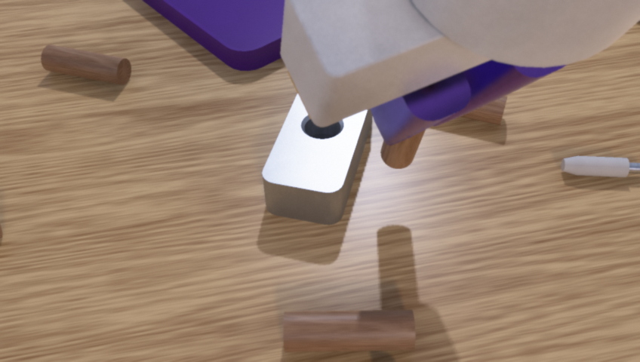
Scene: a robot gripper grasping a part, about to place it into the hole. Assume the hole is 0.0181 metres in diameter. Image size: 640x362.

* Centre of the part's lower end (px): (397,153)
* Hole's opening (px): (322,124)
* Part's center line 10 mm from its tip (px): (400,144)
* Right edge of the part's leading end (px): (414,154)
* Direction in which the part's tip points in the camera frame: [-0.03, 0.38, 0.92]
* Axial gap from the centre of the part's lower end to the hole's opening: 3 mm
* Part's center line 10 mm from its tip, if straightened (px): (398,137)
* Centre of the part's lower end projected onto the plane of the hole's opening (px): (396,158)
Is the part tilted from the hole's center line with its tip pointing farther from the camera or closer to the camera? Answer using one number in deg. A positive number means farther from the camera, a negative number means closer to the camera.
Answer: 21
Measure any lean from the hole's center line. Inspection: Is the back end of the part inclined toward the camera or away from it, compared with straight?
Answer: The back end is inclined 21° toward the camera.
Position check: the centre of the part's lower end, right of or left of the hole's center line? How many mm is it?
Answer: Right, 36 mm
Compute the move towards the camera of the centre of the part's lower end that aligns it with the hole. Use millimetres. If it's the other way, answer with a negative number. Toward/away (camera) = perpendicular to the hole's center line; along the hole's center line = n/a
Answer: -22
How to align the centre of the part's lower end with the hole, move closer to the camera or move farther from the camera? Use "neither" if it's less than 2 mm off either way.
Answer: Farther
